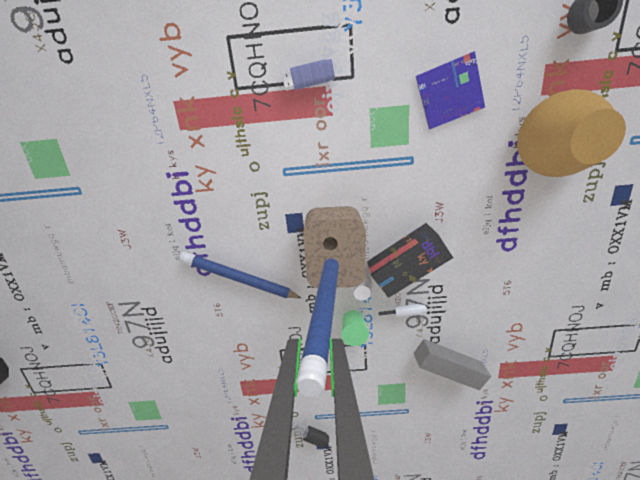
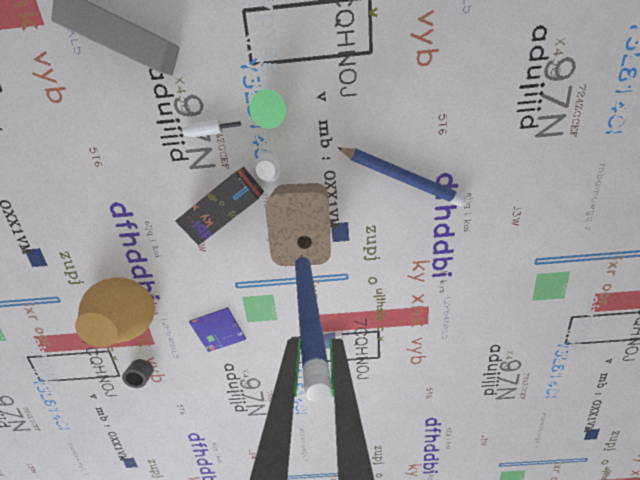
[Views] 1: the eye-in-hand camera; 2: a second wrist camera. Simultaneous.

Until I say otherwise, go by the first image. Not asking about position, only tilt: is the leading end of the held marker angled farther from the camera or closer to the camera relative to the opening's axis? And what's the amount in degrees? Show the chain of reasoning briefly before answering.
Leading end at (332, 257)
50 mm back along its center line: (327, 289)
If it were straight, that would be at (335, 291)
The difference has a component of 1.9 px closer to the camera
At about 1.43 px/mm, that's 1.9 / 1.43 = 1.3 mm
Its back end leans asin(1.3 / 50) = 1° that way, so its leading end points farther from the camera
Answer: farther, 1 deg

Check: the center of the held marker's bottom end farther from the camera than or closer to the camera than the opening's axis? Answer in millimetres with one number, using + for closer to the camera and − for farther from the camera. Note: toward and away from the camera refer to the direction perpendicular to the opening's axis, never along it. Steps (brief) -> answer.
The first image: leading end at (332, 257), opening at (330, 244)
The second image: leading end at (301, 255), opening at (304, 242)
Let g be the gap along the axis, d the offset away from the first image's camera, and s the offset to the right in the first image
s ≈ 0.9 mm
In the first image it looks 10.4 mm out along the axis: 0.37 g + 0.93 d = 10.4
In the second image it looks 10.1 mm out along the axis: 0.37 g - 0.91 d + 0.21 s = 10.1
Solving: g = 27.4 mm, d = 0.3 mm
Answer: -0.3

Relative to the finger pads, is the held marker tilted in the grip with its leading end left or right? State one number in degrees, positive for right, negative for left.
6

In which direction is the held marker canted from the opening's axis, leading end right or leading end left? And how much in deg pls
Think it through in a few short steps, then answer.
Leading end at (332, 257)
50 mm back along its center line: (327, 289)
If it were straight, that would be at (335, 291)
The difference has a component of 8.6 px left
At about 1.63 px/mm, that's 8.6 / 1.63 = 5.3 mm
Its back end leans asin(5.3 / 50) = 6° that way, so its leading end points right
Answer: right, 6 deg
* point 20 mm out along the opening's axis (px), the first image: (331, 253)
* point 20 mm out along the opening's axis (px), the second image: (303, 251)
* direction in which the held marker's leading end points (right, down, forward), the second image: [-0.11, -0.37, 0.92]
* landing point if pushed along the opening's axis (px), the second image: (303, 242)
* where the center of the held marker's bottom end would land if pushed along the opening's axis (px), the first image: (331, 244)
